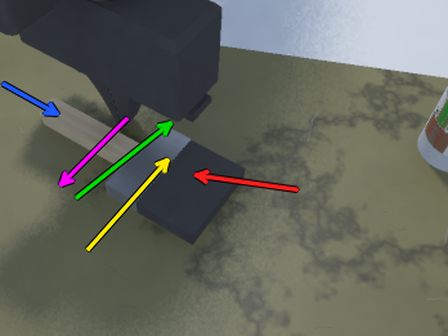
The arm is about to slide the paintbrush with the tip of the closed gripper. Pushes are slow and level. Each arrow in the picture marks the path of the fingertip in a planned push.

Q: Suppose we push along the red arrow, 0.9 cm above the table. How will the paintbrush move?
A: It slides along with almost no turn.
